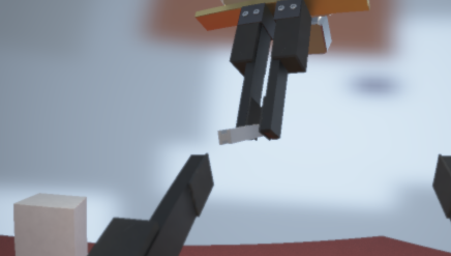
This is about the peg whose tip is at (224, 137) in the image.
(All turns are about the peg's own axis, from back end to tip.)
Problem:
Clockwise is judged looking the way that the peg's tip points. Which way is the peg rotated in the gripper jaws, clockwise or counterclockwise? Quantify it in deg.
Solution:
clockwise, 4.4 degrees
